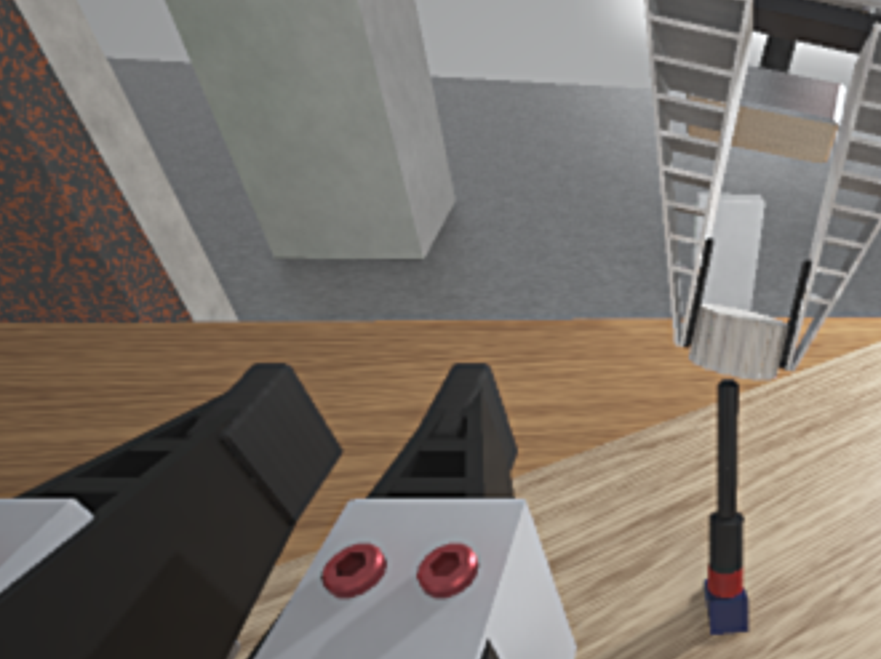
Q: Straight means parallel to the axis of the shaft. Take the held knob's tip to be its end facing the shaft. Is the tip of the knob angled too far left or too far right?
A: Too far left
